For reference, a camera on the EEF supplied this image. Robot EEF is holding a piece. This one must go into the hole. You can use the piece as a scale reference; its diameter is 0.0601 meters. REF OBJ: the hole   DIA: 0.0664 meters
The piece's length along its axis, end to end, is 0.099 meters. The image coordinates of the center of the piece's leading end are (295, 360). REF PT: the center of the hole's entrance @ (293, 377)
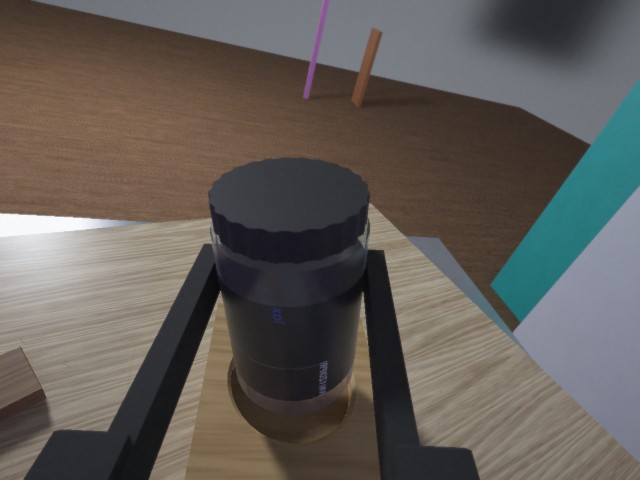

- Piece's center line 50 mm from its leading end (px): (293, 289)
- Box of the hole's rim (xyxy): [231, 328, 352, 440]
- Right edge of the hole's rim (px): (351, 398)
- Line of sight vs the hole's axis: 34°
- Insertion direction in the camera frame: [-0.24, 0.78, 0.58]
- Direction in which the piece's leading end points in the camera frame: [-0.02, 0.82, 0.58]
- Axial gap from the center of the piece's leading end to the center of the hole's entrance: 14.5 mm
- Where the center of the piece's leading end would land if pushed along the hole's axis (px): (290, 376)
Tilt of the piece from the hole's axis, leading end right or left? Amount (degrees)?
Right, 13°
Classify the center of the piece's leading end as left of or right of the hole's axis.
Left
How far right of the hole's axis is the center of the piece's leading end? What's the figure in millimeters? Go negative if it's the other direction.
-2.0
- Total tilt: 13°
